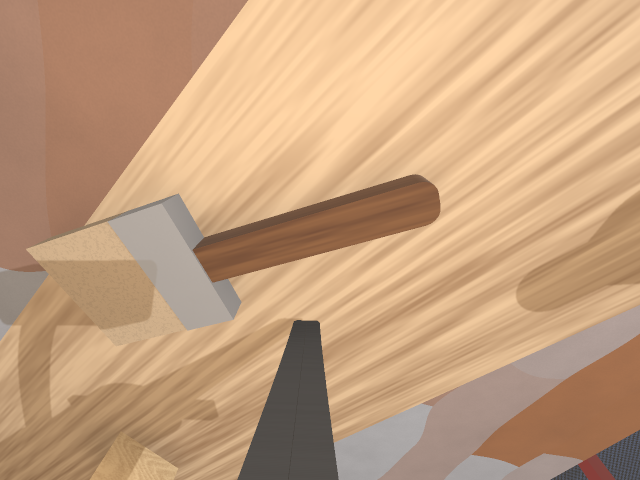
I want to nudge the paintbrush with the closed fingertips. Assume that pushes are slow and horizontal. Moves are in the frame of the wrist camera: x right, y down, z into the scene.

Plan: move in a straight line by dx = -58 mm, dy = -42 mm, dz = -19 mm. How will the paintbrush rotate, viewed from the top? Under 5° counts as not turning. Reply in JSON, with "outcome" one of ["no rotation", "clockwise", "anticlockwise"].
{"outcome": "anticlockwise"}

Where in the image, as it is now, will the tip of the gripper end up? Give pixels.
[172, 239]

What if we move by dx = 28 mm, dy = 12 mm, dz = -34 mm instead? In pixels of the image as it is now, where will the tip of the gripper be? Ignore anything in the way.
[376, 380]
